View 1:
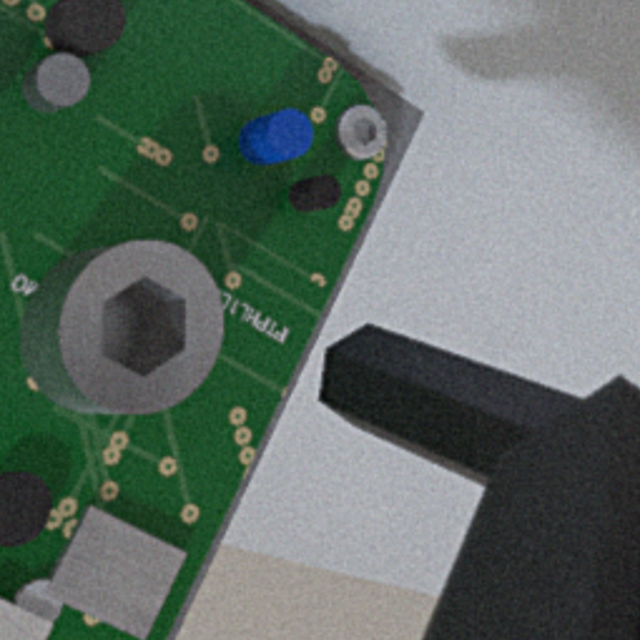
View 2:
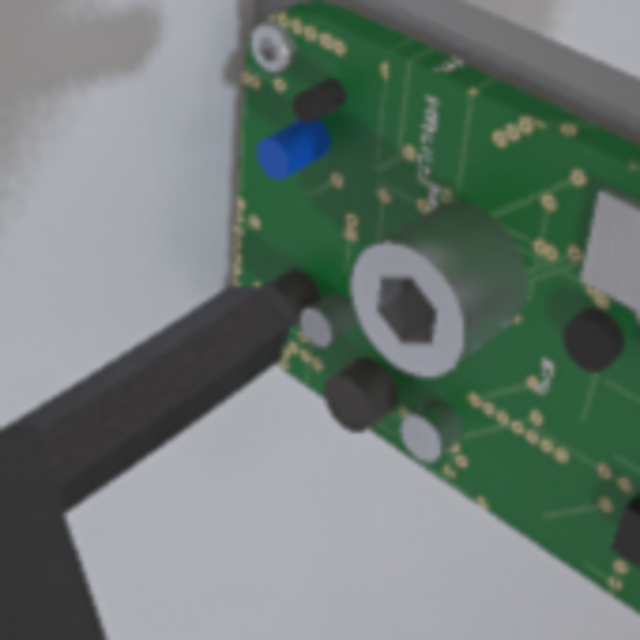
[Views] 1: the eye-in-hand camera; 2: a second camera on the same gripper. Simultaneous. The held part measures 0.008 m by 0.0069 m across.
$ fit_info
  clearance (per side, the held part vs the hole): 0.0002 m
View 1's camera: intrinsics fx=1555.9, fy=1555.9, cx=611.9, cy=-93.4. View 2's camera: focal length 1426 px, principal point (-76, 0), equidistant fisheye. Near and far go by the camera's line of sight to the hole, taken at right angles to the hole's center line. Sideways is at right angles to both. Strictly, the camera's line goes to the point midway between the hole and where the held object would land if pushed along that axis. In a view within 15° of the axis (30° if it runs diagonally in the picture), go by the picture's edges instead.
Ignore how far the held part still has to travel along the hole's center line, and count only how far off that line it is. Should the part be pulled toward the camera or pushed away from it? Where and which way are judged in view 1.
pulled
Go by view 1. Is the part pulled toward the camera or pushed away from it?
pushed
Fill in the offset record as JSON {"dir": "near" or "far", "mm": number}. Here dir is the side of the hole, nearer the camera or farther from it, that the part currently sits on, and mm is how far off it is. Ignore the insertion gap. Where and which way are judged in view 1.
{"dir": "far", "mm": 9.3}
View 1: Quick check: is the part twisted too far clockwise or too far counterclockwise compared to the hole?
clockwise
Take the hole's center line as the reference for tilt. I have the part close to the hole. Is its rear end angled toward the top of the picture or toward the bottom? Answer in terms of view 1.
Bottom
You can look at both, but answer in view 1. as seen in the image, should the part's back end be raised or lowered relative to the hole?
it should be raised.
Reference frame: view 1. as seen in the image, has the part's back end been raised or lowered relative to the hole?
it's been lowered.
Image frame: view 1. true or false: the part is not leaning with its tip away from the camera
true
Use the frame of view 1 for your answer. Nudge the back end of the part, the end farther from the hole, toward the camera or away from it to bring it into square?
Toward the camera
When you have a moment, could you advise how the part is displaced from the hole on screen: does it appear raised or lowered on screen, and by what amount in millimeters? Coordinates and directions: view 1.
Lowered, 4.5 mm
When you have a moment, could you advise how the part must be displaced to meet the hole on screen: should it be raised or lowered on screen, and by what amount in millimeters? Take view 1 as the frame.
Raised, 4.5 mm
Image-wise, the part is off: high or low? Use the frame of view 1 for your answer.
Low
